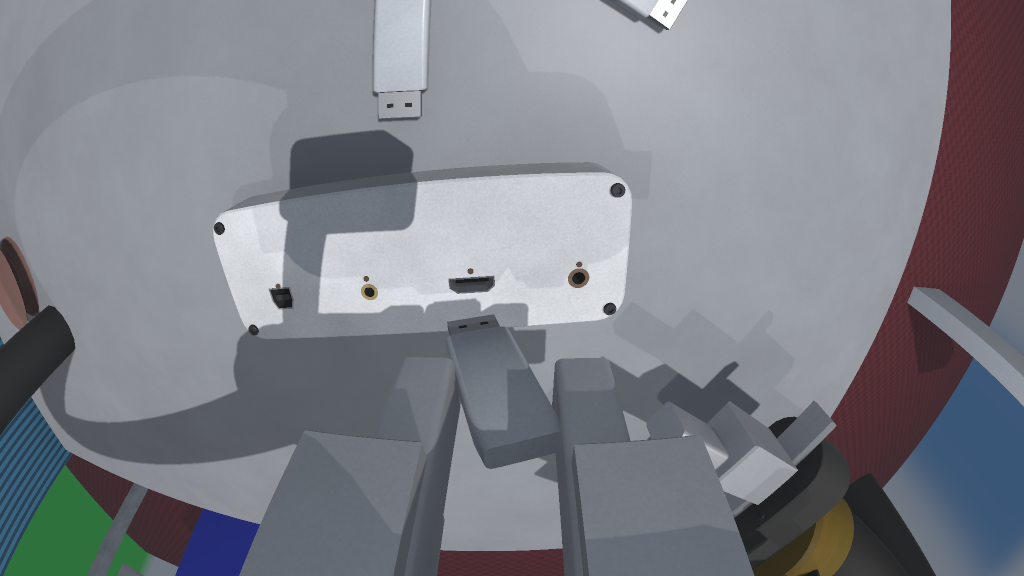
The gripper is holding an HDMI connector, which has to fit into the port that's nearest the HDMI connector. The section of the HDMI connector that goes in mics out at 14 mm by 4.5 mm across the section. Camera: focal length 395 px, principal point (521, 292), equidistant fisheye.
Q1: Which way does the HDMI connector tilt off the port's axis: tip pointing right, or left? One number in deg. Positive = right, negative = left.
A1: -14
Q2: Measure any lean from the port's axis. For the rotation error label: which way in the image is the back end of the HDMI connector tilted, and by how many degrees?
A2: Right, 14°
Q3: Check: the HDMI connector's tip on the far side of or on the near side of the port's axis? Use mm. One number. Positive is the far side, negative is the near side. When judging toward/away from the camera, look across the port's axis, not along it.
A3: 3
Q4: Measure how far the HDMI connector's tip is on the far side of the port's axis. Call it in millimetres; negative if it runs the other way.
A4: 3
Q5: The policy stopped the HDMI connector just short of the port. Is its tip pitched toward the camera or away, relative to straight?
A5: Its tip is pitched away from the camera.
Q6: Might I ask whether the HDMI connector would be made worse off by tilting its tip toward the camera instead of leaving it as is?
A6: No
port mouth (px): (472, 285)
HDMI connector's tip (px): (471, 324)
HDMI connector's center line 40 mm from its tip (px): (510, 417)
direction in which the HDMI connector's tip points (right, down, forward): [-0.31, -0.44, 0.85]
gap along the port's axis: 19 mm
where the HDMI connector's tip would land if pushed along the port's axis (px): (473, 293)
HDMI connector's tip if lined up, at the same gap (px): (469, 315)
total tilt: 14 degrees
